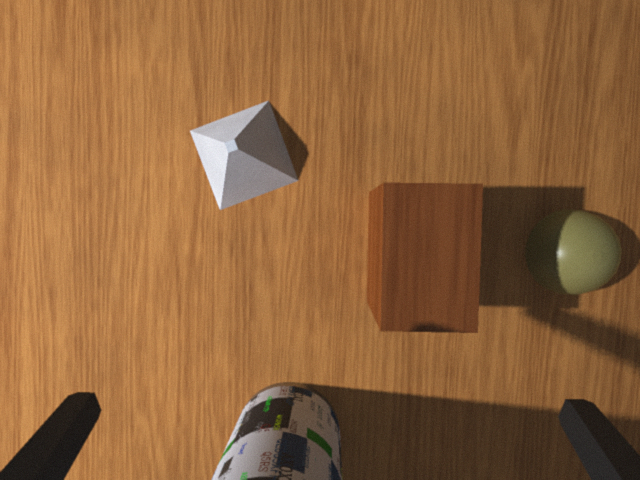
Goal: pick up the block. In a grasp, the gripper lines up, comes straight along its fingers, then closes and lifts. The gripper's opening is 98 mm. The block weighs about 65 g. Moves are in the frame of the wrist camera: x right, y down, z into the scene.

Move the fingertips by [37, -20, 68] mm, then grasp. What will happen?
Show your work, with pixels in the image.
Open fingertips: [293, 277] and [550, 279]
Their height above the table: 49 mm
Way in: clear.
The fingers overlap it by 6 mm from their tips.
Width at the pads: 36 mm
Once gripped, the pads press on it head-on.
Weight: about 65 g
Center of mass: [415, 252]
The pads can hold that.
Answer: It's held firmly, and lifts cleanly.
